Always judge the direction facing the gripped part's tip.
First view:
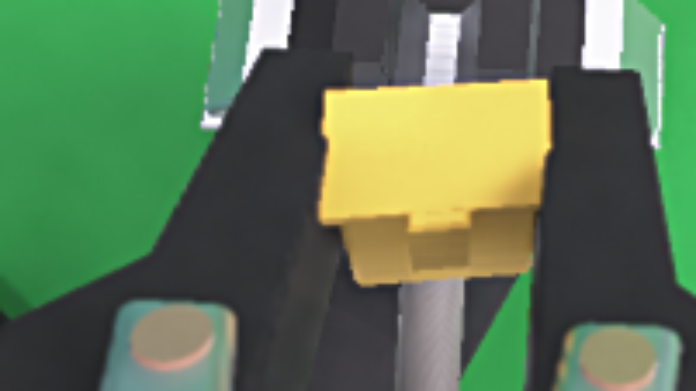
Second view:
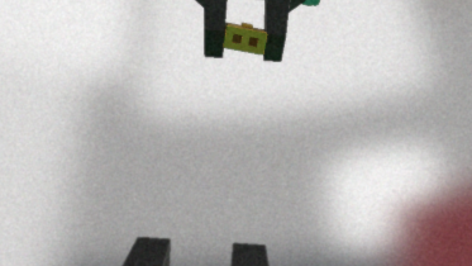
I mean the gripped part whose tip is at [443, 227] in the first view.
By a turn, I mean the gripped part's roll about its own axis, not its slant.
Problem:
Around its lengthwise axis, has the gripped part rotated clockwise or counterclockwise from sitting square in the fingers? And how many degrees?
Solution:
7° clockwise
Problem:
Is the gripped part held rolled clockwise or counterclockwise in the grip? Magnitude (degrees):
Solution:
7° clockwise
